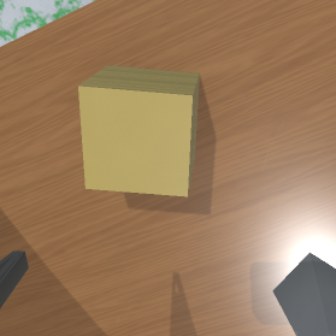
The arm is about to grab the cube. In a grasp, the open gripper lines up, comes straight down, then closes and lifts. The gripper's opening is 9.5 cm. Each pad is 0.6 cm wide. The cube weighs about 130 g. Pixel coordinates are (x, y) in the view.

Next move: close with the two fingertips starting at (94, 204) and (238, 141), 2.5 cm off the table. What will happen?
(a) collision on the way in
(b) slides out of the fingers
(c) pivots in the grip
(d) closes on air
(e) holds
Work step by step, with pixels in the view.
Way in: clear.
The fingers overlap it by 2.8 cm from their tips.
They meet a corner or a slope.
That's too steep for friction to hold.
Answer: b
